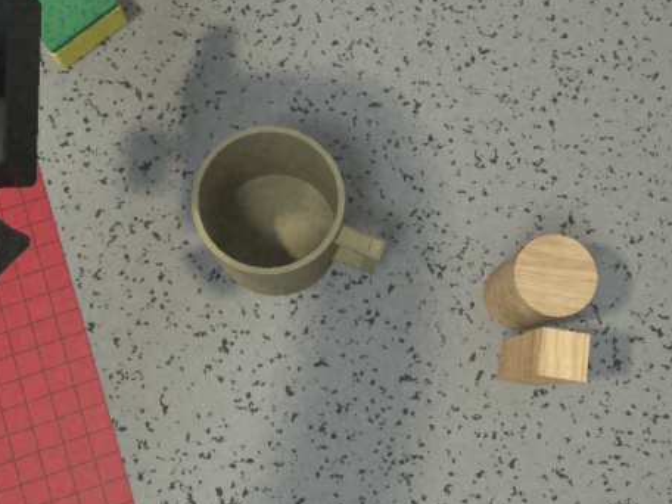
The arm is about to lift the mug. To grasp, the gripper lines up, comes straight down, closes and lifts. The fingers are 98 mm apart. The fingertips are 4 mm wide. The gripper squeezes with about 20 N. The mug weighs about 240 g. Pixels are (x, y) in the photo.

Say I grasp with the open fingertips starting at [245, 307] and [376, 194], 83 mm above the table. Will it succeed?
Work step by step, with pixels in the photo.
Way in: clear.
The fingers overlap it by 6 mm from their tips.
They meet a corner or a slope.
That's too steep for friction to hold.
Answer: No.
